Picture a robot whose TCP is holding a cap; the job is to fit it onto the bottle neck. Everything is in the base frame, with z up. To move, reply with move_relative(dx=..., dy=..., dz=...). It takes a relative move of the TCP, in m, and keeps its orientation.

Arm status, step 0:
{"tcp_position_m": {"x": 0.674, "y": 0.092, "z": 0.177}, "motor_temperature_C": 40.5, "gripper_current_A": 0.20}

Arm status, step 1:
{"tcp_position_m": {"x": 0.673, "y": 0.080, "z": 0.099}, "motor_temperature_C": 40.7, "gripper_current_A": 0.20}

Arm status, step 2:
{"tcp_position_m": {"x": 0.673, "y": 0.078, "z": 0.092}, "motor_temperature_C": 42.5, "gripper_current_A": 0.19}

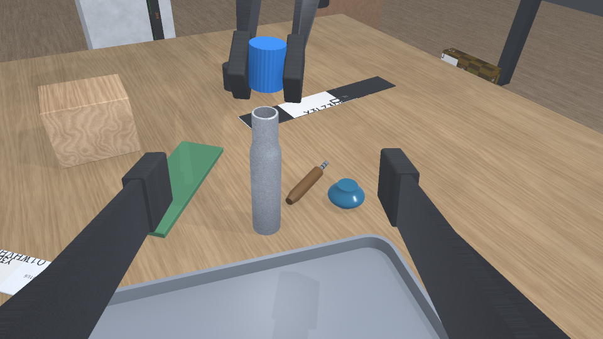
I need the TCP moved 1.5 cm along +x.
move_relative(dx=0.015, dy=0.000, dz=0.000)
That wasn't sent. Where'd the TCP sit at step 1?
{"x": 0.673, "y": 0.080, "z": 0.099}
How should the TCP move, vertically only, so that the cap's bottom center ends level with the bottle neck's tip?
move_relative(dx=0.000, dy=0.000, dz=-0.010)
